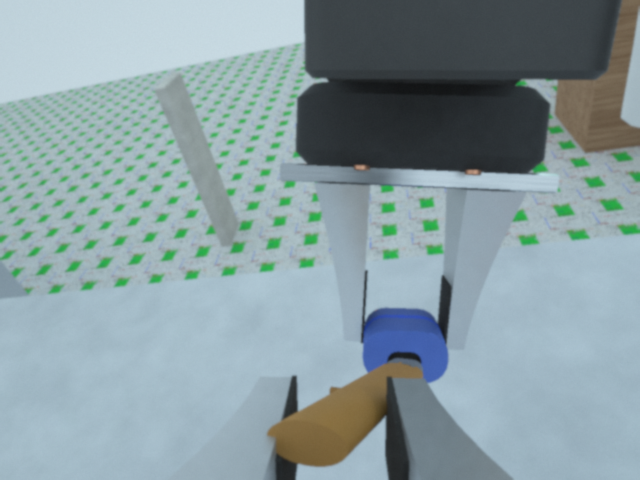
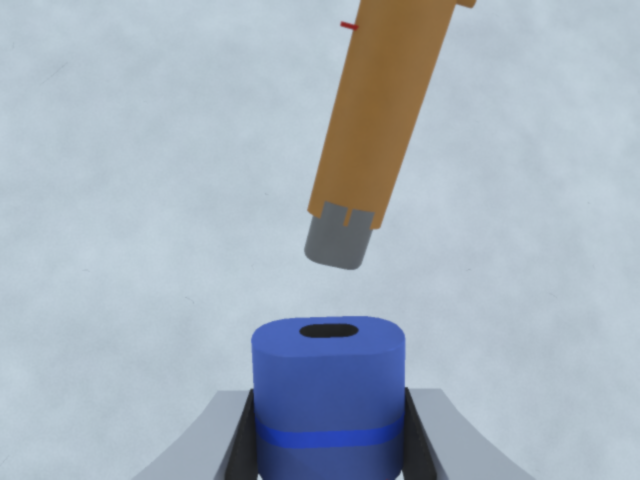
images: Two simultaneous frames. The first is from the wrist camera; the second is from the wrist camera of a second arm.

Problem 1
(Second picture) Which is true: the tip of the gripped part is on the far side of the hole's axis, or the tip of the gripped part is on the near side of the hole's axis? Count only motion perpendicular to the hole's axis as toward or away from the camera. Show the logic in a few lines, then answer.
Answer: The second picture: tip at [332, 258], hole at [328, 330]
The first picture: tip at [405, 369], hole at [404, 361]
Let g be the gap along the axis, d the offset away from the second picture's camera, and s the offset to the right in the second picture
s ≈ 0.7 mm
In the second picture it looks 11.5 mm out along the axis: 0.93 g + 0.38 d = 11.5
In the first picture it looks 2.0 mm out along the axis: 0.4 g + 0.89 d - 0.2 s = 2.0
Solving: g = 13.9 mm, d = -3.9 mm
=> near side
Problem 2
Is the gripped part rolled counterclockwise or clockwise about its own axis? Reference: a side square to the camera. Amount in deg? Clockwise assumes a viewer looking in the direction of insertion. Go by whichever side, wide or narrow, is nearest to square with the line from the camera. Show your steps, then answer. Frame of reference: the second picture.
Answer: Across its tip, its midline runs from [304, 252] to [359, 264]
Square to the camera, that would run from [305, 250] to [359, 266]
So it's rolled about 10° counterclockwise
=> counterclockwise, 10°
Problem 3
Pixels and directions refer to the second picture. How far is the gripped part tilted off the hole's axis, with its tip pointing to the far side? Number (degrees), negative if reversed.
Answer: +15
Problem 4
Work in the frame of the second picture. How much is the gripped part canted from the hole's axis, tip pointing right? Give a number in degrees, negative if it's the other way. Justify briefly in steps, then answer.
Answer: Tip at [332, 258]
30 mm back along its center line: [388, 69]
If it were straight, that would be at [329, 65]
The difference has a component of 55.0 px right
At about 6.99 px/mm, that's 55.0 / 6.99 = 7.9 mm
Its back end leans asin(7.9 / 30) = 15° that way, so its tip points left
=> -15
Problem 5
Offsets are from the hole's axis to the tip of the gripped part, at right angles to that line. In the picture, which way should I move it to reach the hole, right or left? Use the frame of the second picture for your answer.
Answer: left
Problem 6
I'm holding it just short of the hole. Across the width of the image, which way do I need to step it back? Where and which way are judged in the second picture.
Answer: To the left.
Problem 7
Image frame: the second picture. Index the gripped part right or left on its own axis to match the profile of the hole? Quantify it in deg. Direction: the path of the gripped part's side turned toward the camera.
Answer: 0°
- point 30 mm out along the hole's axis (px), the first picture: [411, 411]
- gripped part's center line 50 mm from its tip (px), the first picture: [355, 406]
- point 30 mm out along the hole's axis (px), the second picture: [326, 159]
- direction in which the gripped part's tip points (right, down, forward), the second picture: [-0.24, 0.87, 0.43]
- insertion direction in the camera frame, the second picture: [0.02, 0.98, 0.19]
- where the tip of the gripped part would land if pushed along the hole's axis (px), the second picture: [333, 339]
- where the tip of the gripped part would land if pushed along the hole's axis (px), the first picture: [402, 349]
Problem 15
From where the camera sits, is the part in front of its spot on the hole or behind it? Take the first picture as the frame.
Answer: in front
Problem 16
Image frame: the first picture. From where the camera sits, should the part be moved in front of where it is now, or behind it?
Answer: behind
